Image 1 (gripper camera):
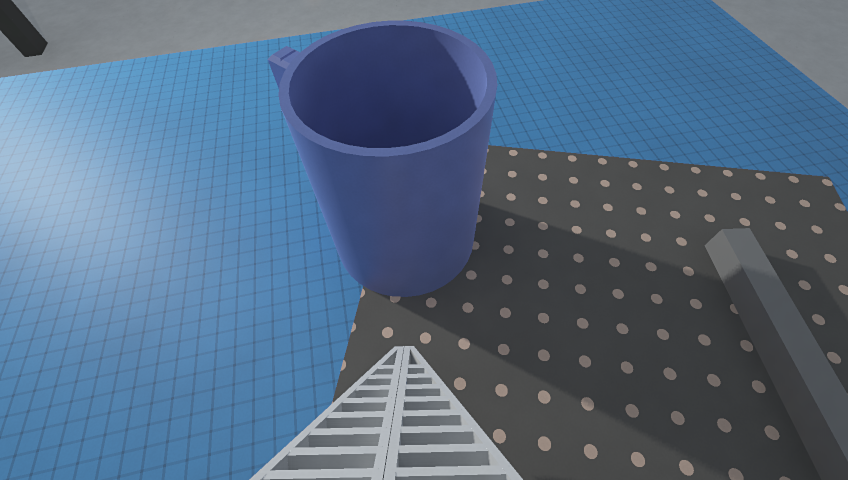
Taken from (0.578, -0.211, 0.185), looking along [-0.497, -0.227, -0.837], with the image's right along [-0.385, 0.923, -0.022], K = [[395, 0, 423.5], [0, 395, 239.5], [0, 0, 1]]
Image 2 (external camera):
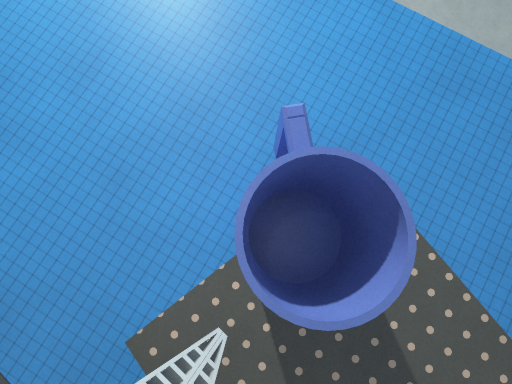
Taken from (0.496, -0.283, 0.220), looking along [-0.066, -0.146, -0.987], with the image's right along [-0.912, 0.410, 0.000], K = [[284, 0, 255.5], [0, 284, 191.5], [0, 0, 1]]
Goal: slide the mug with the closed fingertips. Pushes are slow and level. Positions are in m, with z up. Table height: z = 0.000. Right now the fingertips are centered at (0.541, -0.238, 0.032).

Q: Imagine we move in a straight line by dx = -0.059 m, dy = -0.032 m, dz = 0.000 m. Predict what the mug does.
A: It slides along with almost no turn.

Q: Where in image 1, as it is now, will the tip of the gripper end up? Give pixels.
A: (394, 219)

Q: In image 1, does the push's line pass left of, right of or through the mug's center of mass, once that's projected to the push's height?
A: Through it

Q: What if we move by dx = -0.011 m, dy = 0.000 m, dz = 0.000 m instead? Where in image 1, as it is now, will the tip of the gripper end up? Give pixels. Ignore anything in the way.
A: (415, 334)

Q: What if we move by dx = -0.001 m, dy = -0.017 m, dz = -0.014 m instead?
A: (371, 352)
